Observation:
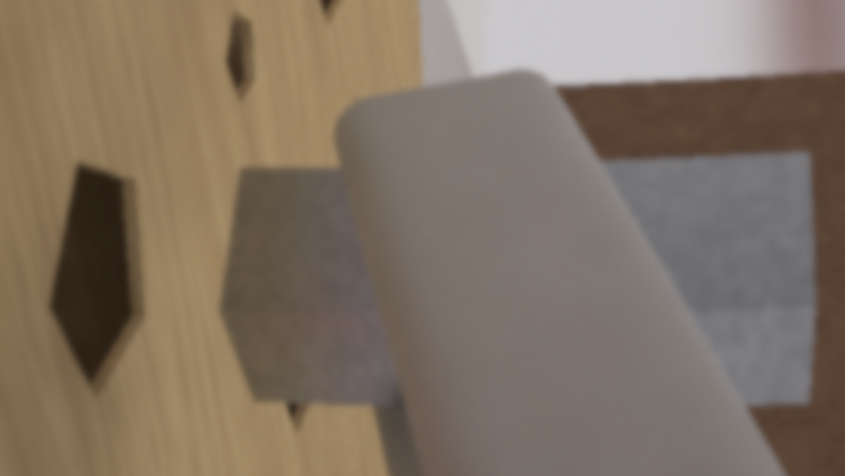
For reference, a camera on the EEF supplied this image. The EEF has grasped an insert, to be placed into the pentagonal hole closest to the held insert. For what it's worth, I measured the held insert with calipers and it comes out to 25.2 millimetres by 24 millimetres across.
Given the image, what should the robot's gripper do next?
It's lined up and straight, so slide it straight in.

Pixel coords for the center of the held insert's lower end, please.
(258, 276)

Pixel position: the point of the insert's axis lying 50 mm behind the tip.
(744, 271)

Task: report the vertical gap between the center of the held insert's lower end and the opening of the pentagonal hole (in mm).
17.8 mm

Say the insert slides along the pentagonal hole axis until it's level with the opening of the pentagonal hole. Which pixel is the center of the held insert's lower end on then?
(102, 272)

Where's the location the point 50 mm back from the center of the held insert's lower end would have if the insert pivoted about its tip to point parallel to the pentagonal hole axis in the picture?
(744, 271)

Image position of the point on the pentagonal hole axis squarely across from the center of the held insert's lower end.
(258, 276)
